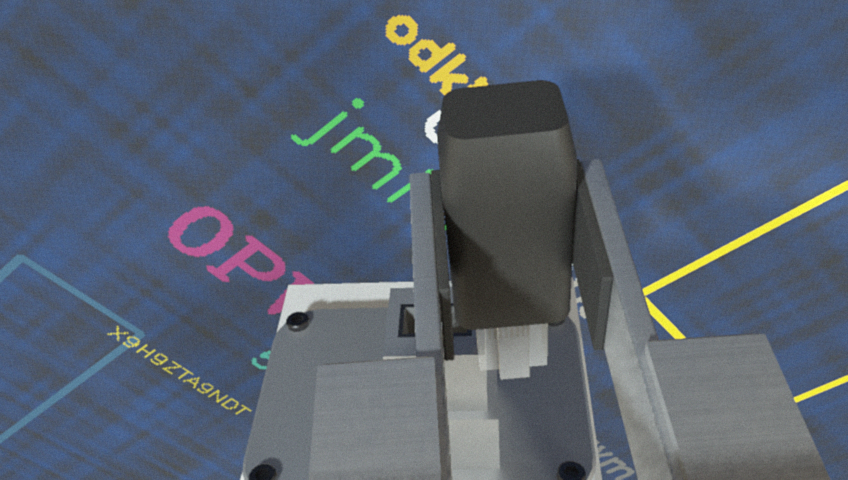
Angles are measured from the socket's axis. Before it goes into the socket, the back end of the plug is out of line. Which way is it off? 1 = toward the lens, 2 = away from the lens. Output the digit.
1
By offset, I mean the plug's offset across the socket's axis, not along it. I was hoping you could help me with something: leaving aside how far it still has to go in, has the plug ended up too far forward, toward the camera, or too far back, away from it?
forward
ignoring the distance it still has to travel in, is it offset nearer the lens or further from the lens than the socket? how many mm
nearer the lens, 10 mm
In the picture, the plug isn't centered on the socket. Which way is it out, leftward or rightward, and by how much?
Rightward, 13 mm
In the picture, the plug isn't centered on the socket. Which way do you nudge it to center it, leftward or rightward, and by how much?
Leftward, 13 mm
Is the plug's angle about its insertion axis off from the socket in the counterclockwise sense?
Yes.
